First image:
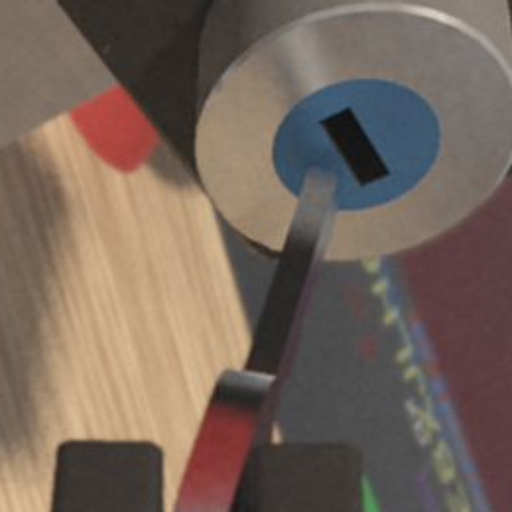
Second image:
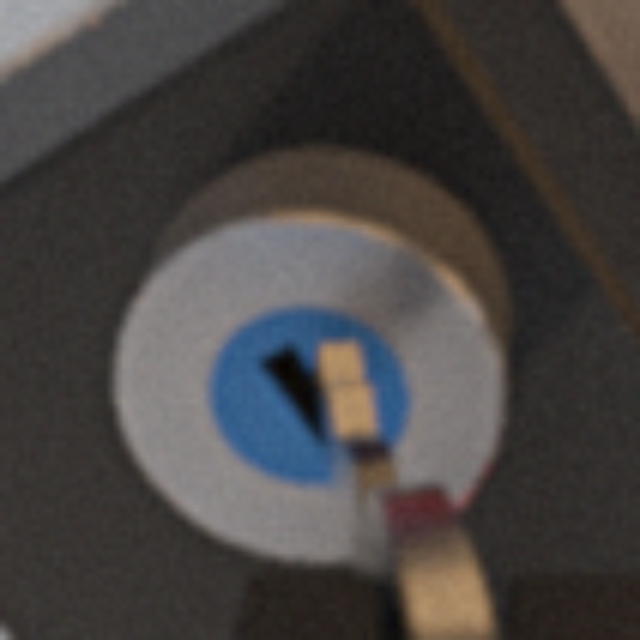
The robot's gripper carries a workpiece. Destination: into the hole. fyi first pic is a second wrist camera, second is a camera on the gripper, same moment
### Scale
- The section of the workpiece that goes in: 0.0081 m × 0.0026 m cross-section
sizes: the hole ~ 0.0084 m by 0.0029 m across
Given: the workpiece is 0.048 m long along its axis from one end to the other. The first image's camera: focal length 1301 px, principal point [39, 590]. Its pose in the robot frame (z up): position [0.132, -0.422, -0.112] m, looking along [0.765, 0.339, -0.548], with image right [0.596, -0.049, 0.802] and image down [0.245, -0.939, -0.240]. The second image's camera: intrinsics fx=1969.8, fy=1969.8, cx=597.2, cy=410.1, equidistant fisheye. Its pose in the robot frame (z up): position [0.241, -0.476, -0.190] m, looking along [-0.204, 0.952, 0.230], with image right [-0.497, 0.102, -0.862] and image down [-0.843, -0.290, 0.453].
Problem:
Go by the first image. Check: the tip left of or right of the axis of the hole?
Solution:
left
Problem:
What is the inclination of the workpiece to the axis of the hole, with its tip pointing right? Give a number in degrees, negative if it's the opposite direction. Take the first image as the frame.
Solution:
13
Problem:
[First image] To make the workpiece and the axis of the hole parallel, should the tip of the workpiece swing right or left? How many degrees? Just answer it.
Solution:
left, 13°
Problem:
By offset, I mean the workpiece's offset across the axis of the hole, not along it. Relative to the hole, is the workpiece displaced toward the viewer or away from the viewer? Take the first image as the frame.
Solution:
Away from the viewer
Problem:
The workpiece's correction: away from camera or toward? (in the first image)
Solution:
Toward the camera.
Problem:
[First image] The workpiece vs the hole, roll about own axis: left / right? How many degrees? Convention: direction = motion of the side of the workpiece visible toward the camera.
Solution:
right, 31°
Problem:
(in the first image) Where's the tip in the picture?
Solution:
[328, 181]
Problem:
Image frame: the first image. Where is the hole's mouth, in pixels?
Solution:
[355, 148]
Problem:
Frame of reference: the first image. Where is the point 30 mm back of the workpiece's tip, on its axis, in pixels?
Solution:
[242, 449]
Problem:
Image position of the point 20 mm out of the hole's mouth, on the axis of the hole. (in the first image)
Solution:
[363, 323]
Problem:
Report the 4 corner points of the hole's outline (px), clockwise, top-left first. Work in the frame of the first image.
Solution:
[317, 121], [349, 106], [391, 173], [360, 187]
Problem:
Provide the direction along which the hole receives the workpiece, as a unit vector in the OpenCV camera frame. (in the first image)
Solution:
[0.09, -0.86, 0.51]
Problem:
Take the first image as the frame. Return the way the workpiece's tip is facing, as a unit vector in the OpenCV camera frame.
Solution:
[0.32, -0.83, 0.46]
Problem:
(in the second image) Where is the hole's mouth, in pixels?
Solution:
[308, 398]
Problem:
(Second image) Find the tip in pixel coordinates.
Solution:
[334, 376]
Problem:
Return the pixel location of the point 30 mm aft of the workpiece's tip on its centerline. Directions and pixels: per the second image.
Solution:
[408, 623]
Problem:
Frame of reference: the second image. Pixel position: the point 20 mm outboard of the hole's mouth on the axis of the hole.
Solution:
[271, 554]
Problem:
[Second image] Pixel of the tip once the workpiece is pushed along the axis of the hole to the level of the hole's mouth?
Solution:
[336, 367]
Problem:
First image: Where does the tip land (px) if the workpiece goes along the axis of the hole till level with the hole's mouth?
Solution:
[327, 170]
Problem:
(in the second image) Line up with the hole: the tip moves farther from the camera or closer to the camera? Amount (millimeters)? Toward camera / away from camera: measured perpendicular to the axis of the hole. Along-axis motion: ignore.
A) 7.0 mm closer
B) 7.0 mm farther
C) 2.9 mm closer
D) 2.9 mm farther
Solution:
D
